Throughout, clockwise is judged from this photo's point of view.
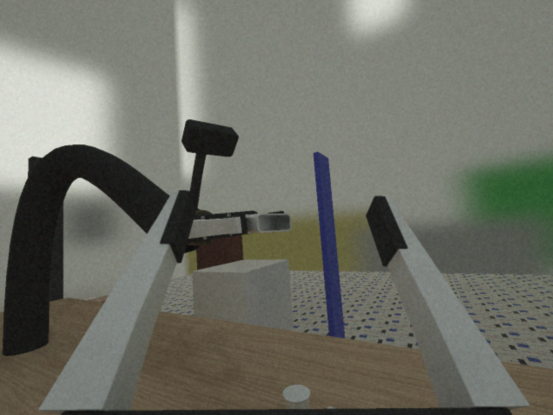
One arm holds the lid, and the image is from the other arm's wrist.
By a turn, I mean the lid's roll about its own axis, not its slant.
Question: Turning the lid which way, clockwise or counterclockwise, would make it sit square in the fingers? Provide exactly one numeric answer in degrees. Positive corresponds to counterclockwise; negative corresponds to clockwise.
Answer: +5
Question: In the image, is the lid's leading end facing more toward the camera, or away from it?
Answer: toward
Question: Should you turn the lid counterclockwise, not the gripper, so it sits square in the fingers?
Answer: yes
